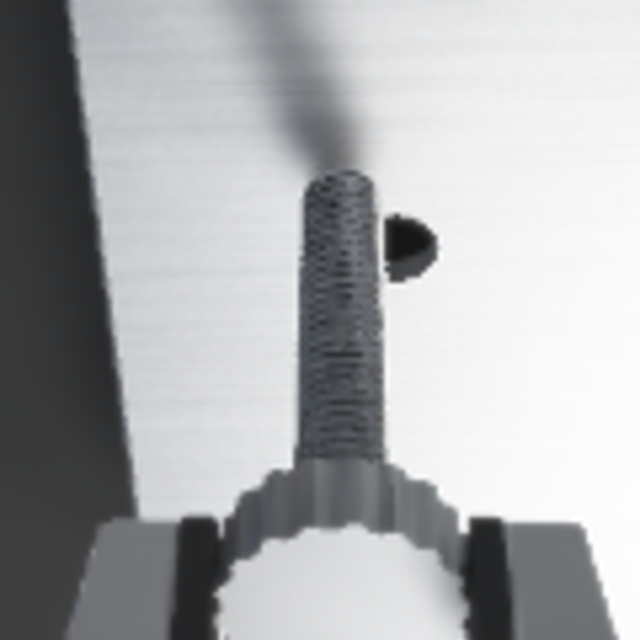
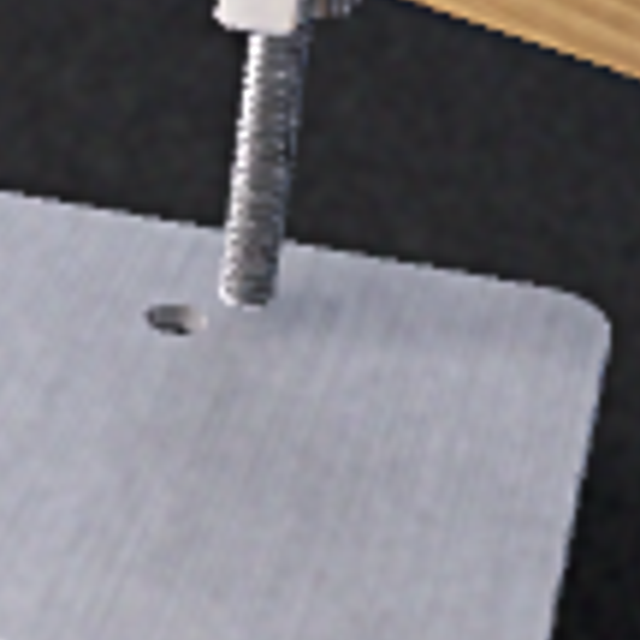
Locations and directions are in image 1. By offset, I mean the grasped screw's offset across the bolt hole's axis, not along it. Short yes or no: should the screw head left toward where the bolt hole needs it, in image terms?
No
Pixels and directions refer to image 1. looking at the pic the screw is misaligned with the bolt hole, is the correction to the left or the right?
to the right
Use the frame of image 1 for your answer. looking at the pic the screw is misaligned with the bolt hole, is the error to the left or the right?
to the left
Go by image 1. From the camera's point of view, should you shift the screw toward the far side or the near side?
The far side
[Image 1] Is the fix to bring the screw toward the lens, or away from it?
Away from the lens, 6.3 mm.
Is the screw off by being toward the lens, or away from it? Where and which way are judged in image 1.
Toward the lens, 6.3 mm.
